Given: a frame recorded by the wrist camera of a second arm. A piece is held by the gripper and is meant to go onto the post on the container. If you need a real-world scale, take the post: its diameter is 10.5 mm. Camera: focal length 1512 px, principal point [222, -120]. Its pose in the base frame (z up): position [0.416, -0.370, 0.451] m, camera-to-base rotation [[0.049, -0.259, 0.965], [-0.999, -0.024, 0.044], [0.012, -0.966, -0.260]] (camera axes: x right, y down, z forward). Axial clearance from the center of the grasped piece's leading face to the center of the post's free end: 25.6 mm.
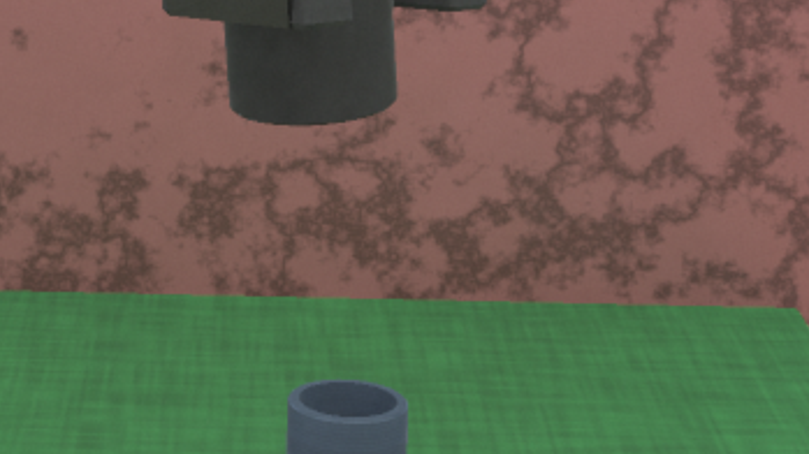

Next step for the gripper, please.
Swing the piece's back end 4.8 degrees to the right and 6.8 degrees further from the camera, pivoting on its leading end. Move the piece 3.7 mm to the right and 2.4 mm nearer to the camera. Then slide it straight on.

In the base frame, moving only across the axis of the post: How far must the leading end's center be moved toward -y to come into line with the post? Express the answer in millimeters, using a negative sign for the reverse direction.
+3.6

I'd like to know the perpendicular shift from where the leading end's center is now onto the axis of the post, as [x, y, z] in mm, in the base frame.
[-2.5, -3.6, 0.6]

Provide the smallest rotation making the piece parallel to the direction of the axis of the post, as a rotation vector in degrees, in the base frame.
[5, 7, -1]
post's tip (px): [347, 399]
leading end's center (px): [313, 102]
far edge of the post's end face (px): [347, 378]
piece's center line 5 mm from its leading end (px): [309, 47]
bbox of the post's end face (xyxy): [288, 378, 407, 421]
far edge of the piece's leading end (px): [314, 80]
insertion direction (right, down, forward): [-0.02, 1.00, 0.01]
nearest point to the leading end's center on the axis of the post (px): [355, 108]
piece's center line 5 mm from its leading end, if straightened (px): [314, 46]
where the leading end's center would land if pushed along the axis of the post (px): [306, 387]
